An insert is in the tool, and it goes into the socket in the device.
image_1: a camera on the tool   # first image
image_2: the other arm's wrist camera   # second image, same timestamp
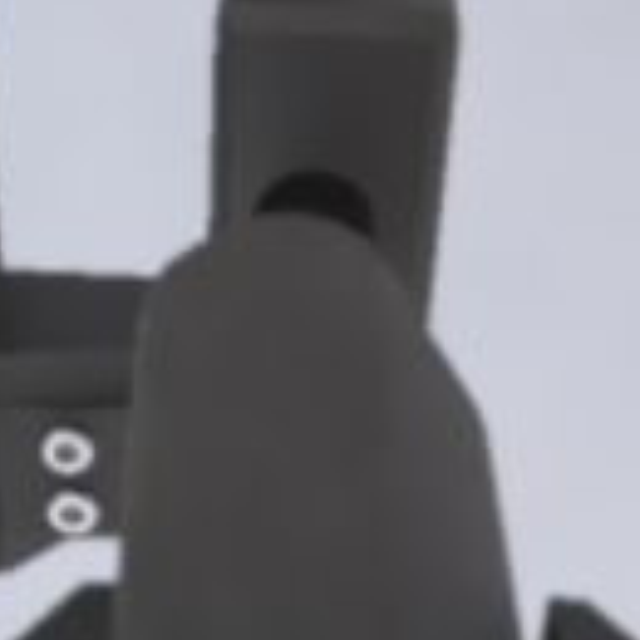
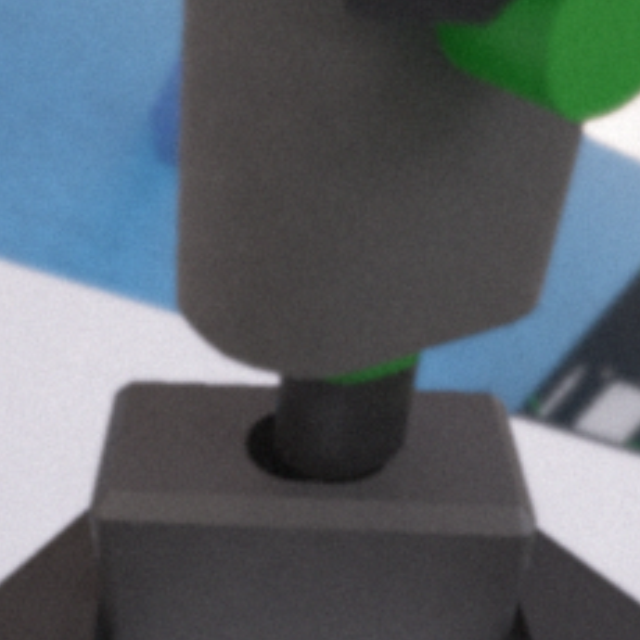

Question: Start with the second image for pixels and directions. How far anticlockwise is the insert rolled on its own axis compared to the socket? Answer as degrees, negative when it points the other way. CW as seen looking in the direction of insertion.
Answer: 32
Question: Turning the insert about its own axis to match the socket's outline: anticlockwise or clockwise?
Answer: Clockwise
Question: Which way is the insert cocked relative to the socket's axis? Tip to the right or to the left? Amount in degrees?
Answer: Left, 3 degrees
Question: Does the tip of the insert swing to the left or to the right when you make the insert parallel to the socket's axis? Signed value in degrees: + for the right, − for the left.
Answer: 3
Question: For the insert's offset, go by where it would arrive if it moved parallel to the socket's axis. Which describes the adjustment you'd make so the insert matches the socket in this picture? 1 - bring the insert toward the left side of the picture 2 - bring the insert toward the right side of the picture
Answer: 1
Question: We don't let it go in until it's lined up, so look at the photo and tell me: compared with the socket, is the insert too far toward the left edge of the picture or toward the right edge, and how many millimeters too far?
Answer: Toward the right edge, 2.0 mm
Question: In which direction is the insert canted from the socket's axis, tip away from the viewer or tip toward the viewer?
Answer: Toward
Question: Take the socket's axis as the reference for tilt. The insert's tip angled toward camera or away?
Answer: toward
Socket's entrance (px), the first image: (311,242)
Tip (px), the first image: (311,266)
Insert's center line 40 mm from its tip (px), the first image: (328,598)
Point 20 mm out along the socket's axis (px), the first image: (307,374)
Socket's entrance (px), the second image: (317,444)
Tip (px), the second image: (338,440)
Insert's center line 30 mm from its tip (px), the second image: (381,146)
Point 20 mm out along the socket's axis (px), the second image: (329,268)
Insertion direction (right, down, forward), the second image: [0.00, 0.81, 0.59]
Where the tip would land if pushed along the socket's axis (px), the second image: (338,445)
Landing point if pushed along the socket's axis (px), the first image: (311,262)
